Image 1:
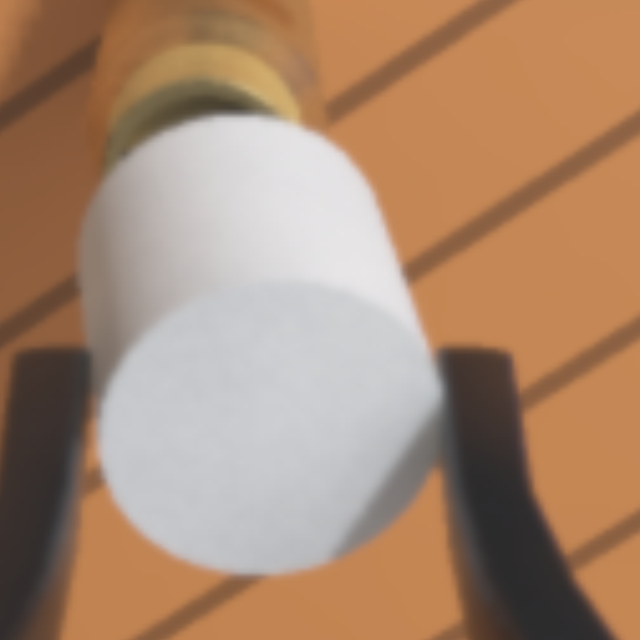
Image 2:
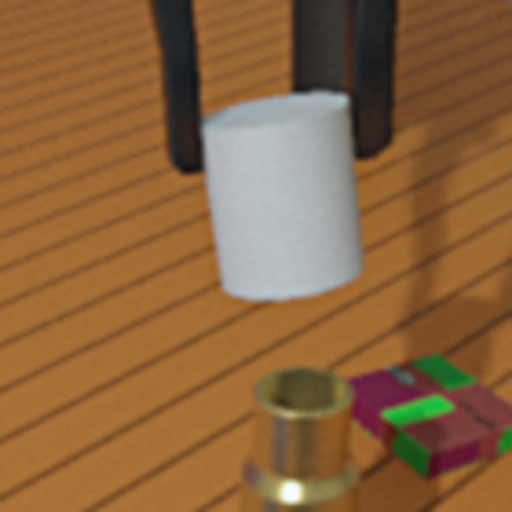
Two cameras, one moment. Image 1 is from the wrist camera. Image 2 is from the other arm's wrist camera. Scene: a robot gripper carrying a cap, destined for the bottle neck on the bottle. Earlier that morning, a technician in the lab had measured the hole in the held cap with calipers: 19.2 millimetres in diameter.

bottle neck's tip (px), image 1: (203, 177)
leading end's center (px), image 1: (231, 253)
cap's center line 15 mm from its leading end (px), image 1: (253, 347)
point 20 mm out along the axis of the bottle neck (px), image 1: (200, 244)
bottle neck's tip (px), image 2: (303, 389)
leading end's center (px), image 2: (293, 276)
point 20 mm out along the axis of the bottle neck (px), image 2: (307, 286)
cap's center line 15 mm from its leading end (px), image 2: (282, 186)
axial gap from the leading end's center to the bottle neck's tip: 22 mm
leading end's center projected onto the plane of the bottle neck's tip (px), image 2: (289, 391)
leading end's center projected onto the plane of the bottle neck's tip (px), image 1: (231, 178)

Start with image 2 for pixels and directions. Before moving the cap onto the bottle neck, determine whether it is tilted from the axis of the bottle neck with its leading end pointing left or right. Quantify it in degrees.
right, 9°

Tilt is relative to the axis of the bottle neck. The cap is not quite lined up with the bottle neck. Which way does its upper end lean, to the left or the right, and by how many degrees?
To the left, 9°

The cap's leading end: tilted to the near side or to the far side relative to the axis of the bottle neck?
near side
